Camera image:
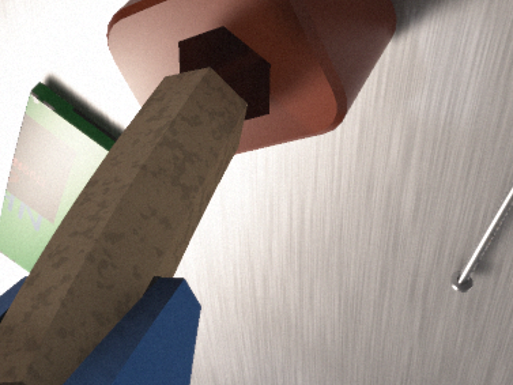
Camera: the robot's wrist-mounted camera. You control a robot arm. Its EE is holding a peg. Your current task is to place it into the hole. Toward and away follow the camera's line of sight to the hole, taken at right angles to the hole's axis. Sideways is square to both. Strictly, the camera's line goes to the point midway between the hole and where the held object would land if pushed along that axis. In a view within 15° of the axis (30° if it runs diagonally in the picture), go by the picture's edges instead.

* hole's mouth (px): (223, 78)
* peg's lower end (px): (201, 112)
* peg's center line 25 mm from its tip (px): (154, 188)
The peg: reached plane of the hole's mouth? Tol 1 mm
no
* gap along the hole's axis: 7.2 mm
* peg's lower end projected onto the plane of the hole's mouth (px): (217, 91)
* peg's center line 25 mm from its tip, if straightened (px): (141, 196)
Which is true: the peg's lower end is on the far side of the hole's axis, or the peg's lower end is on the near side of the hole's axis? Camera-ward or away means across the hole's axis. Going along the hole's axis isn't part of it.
far side
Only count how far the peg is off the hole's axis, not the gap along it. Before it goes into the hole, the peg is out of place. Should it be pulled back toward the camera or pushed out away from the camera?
Pulled back
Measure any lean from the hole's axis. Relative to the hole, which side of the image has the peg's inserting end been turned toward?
Left
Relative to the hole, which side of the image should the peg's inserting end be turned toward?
Right
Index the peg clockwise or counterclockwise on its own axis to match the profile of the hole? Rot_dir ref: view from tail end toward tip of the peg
counterclockwise
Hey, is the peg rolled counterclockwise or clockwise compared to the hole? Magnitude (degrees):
10 degrees clockwise
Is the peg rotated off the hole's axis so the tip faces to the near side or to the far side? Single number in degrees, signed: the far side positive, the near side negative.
9
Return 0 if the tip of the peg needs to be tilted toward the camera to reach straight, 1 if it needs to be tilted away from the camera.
0
